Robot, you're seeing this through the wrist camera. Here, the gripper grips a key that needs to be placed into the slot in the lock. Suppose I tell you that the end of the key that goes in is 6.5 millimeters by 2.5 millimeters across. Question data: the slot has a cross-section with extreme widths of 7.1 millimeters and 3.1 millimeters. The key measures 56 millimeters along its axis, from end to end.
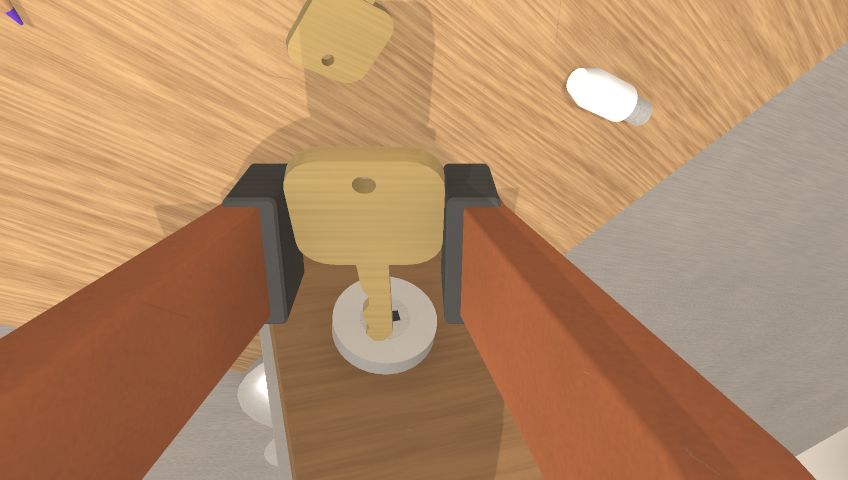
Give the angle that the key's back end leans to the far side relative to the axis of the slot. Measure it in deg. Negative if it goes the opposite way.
-2.4
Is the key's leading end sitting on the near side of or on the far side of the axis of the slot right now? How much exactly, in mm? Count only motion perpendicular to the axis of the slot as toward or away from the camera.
near side, 9.9 mm
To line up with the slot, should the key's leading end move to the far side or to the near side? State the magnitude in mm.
far side, 9.9 mm
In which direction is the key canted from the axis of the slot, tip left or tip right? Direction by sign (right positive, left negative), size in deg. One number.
6.6
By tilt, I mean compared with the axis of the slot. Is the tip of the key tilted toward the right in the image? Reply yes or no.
yes
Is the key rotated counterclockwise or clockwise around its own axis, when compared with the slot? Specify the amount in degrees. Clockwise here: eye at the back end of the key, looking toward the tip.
clockwise, 15.5 degrees
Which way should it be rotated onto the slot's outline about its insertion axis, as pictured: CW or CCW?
CCW
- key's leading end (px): (379, 336)
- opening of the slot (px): (385, 317)
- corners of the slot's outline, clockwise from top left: (369, 314), (397, 310), (400, 320), (372, 324)
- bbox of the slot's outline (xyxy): [369, 310, 400, 324]
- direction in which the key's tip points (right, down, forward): [0.00, 0.64, 0.77]
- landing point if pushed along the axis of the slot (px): (377, 351)
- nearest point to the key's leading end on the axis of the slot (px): (387, 301)
